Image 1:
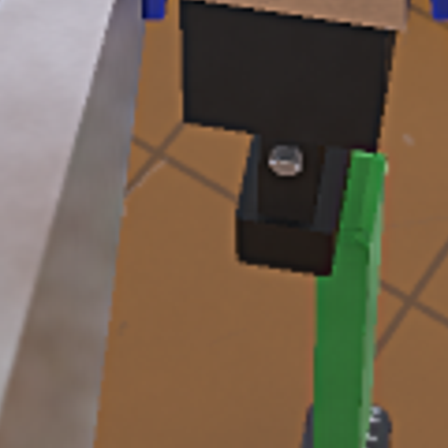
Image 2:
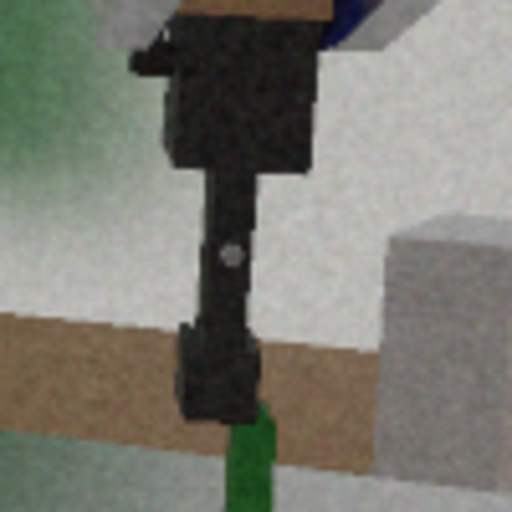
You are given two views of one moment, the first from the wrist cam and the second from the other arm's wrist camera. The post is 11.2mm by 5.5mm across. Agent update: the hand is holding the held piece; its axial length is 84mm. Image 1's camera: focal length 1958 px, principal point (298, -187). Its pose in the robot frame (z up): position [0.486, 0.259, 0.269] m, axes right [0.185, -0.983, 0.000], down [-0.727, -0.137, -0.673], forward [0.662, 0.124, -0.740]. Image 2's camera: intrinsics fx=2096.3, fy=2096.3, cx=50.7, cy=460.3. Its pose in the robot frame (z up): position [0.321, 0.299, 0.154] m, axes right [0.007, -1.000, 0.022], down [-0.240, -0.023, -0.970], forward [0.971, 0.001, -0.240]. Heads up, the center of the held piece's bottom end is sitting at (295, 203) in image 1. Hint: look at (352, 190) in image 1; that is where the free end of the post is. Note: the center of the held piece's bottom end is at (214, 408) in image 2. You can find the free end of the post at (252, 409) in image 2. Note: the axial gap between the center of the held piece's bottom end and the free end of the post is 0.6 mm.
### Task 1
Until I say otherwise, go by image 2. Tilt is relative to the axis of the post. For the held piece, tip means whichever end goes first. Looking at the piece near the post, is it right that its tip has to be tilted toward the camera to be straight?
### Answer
Yes
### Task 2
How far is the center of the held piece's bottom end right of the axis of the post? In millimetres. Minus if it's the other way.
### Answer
-5.0
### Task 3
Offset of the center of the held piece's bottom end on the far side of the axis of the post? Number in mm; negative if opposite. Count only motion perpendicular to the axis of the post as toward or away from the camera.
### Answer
-3.3
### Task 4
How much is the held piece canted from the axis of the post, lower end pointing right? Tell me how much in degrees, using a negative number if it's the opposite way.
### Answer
-2
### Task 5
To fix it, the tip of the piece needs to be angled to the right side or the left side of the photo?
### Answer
It needs to be angled to the right side.
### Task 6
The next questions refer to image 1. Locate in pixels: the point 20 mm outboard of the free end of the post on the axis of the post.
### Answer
(356, 77)
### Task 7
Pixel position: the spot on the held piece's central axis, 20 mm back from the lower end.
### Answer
(299, 99)
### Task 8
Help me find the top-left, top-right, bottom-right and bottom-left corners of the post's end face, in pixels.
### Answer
(336, 142), (384, 150), (367, 239), (318, 231)
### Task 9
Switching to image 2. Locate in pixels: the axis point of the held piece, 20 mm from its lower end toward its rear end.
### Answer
(225, 257)
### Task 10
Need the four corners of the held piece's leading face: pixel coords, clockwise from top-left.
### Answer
(173, 392), (245, 395), (257, 425), (181, 422)
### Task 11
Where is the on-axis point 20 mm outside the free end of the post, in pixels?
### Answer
(259, 258)
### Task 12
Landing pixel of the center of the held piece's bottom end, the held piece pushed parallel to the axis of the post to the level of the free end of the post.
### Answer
(214, 413)
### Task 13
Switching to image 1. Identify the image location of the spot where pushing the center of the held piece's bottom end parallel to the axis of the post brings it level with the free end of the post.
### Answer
(295, 206)
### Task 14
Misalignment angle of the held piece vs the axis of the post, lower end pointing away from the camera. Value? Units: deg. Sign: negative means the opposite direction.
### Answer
3
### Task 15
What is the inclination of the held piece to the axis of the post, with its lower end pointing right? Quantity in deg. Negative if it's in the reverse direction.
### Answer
-1
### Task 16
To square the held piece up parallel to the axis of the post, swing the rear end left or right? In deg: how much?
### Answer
1 degree left
